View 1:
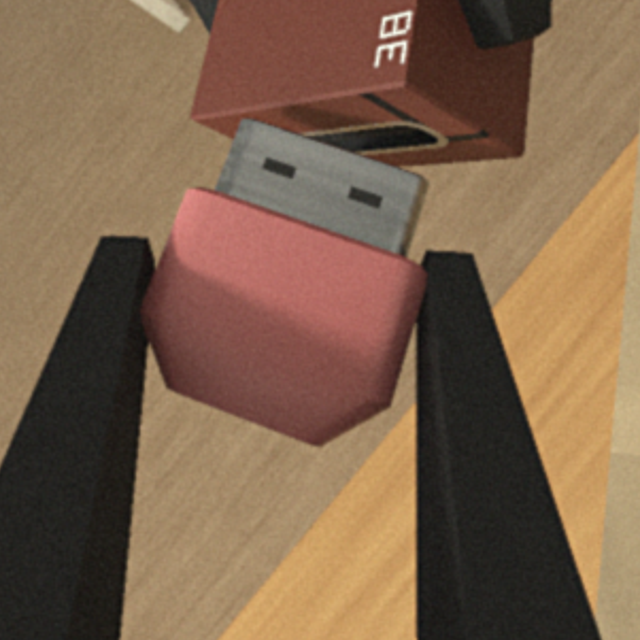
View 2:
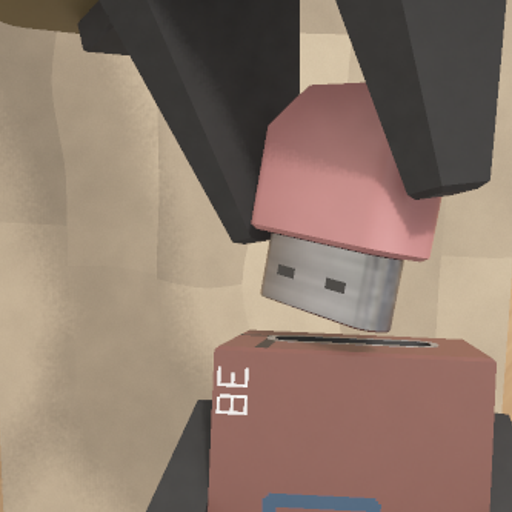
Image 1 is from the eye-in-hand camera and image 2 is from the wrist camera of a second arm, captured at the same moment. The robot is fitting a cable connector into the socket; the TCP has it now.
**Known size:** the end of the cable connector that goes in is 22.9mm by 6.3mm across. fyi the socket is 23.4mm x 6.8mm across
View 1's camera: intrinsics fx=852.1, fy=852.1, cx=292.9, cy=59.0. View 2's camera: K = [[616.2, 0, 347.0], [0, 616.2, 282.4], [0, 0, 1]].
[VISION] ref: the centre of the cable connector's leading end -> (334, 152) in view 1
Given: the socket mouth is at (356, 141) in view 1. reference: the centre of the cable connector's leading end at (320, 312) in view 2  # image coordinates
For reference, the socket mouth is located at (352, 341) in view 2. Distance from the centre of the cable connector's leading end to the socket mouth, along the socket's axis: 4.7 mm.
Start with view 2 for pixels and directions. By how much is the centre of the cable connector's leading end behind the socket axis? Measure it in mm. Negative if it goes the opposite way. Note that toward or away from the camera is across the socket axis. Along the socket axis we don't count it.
-8

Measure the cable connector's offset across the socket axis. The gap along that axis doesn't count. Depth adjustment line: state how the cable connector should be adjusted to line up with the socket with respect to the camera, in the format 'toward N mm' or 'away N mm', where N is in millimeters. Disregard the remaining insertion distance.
away 8 mm

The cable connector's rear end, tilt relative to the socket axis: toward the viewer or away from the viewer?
Toward

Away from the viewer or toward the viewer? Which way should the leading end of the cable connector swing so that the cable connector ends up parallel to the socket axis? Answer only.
Toward

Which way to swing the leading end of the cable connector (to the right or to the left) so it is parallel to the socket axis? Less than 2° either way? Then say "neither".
Right

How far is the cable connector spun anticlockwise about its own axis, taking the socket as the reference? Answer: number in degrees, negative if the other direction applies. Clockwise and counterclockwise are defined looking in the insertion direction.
-44

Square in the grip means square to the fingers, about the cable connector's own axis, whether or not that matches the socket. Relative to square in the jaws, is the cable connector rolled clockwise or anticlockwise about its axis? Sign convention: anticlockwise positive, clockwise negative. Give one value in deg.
2
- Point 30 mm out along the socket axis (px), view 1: (314, 388)
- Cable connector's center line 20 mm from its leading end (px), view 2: (347, 166)
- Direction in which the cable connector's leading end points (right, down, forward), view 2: [-0.19, 0.98, 0.09]
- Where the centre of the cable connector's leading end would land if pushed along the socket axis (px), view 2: (319, 346)
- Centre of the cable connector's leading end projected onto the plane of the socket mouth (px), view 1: (340, 114)

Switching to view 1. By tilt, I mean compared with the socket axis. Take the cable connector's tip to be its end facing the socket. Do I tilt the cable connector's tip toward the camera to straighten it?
No.

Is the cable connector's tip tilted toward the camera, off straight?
Yes.

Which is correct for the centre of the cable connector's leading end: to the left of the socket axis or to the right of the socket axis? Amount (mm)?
Left, 2 mm

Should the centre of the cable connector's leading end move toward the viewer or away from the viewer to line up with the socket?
Away

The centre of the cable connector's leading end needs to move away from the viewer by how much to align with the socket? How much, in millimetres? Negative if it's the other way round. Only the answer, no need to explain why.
9
